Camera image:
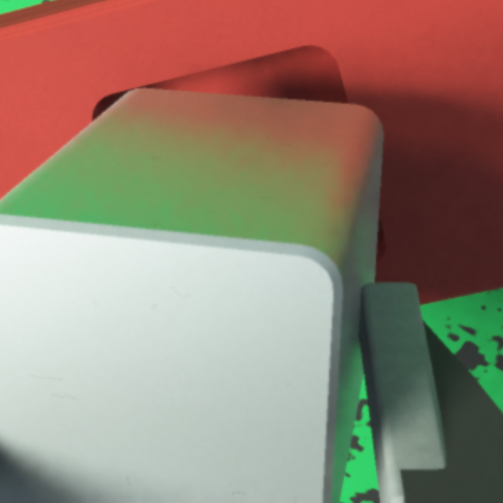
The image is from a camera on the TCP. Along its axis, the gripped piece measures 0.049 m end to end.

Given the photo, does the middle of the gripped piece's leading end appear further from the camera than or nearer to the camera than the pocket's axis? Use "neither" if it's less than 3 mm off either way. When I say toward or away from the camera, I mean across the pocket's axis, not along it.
neither
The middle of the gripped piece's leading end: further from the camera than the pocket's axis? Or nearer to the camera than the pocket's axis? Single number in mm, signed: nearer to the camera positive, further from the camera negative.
0.4
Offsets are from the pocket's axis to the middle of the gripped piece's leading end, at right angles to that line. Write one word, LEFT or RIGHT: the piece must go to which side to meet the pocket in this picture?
LEFT
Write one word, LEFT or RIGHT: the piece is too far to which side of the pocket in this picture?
RIGHT
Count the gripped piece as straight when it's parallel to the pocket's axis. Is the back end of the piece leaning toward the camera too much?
Yes
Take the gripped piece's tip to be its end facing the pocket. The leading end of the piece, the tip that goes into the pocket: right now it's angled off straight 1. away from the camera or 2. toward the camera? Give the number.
1
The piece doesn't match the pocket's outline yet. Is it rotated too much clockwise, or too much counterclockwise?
It's rotated too much clockwise.
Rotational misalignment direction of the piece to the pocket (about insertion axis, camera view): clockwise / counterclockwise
clockwise
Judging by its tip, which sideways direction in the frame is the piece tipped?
Right
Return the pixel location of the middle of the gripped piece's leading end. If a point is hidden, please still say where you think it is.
[245, 222]
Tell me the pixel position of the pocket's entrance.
[241, 183]
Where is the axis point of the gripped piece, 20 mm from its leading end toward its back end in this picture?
[212, 283]
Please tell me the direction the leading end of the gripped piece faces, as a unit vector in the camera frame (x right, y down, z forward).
[0.19, -0.24, 0.95]
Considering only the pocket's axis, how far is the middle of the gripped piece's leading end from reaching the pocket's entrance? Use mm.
12.2 mm
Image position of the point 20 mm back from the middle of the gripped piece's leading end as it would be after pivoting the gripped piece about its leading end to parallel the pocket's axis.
[235, 302]
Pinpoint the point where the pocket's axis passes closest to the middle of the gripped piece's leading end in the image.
[235, 223]
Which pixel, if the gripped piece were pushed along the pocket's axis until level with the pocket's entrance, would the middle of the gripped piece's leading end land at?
[250, 182]
